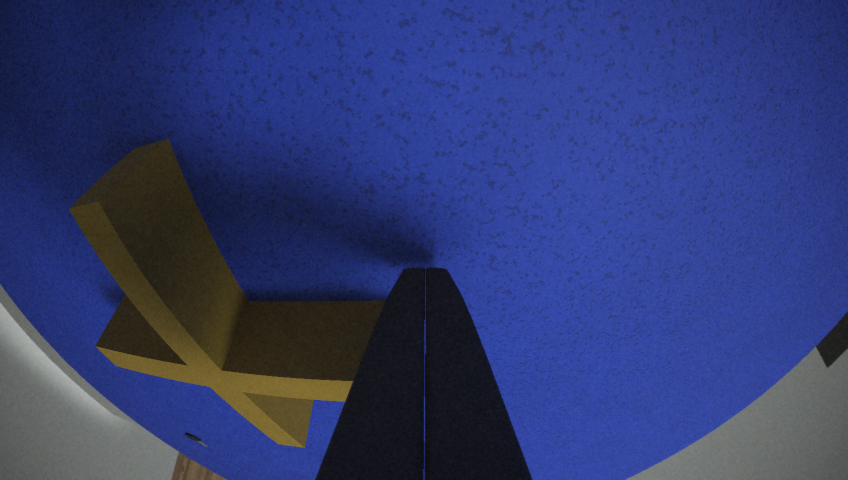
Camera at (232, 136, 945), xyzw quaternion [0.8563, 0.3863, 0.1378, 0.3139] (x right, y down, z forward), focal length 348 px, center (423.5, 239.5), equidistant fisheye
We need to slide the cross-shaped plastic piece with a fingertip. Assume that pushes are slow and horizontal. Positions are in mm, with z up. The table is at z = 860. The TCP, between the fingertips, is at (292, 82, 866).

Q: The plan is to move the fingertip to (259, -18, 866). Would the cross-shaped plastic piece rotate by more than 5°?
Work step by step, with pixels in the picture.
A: The push goes from (425, 274) to (216, 330).
In the picture, it goes mostly left.
The center of mass is at (228, 344). Projected to the push's height, it's at (236, 324).
The push's line passes through the center of mass.
Pushing left, through the center of mass, slides it with almost no turn.
Answer: No.
